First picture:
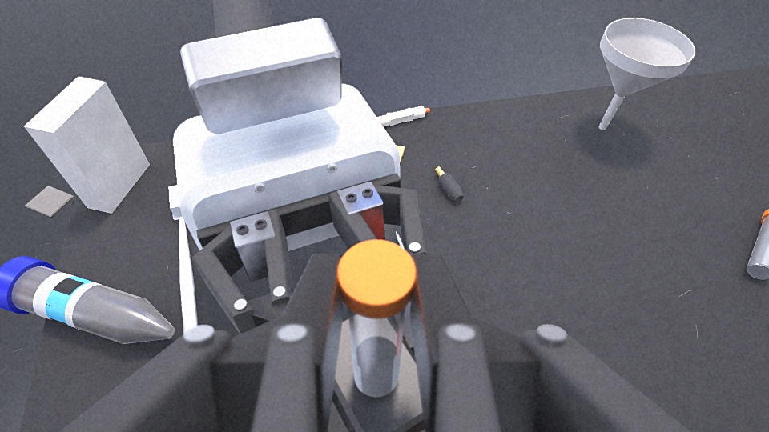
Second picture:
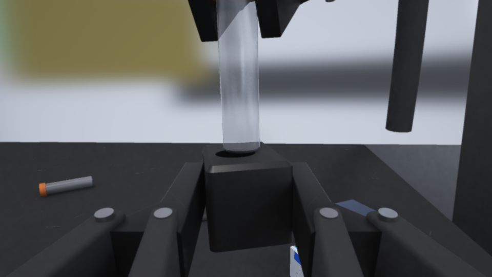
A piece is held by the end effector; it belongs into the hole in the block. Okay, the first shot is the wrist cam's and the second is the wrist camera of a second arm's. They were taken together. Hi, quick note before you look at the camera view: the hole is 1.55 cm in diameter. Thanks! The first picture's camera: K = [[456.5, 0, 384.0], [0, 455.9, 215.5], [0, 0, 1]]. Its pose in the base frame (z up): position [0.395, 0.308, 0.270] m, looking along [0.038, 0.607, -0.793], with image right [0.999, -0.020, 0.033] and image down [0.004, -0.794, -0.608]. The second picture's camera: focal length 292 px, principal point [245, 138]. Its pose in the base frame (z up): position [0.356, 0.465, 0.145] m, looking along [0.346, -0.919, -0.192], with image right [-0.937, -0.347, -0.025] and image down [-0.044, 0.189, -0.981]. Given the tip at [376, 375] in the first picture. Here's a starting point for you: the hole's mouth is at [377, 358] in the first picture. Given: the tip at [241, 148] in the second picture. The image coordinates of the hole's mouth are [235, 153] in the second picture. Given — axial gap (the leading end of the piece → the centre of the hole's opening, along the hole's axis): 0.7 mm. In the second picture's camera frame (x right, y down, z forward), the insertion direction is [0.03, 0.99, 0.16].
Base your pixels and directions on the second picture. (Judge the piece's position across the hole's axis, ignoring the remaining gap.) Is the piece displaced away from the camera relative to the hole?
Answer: Yes
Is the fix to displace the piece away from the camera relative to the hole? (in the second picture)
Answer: No
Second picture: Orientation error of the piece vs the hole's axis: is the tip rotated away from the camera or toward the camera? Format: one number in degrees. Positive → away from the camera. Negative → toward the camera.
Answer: 5
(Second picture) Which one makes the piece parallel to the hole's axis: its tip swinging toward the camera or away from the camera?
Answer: Toward
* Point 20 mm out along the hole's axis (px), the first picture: [379, 336]
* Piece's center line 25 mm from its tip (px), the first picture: [376, 342]
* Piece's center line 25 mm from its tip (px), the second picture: [239, 85]
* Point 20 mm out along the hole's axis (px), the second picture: [233, 100]
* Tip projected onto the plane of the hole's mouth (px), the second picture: [241, 150]
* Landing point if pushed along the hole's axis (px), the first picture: [376, 376]
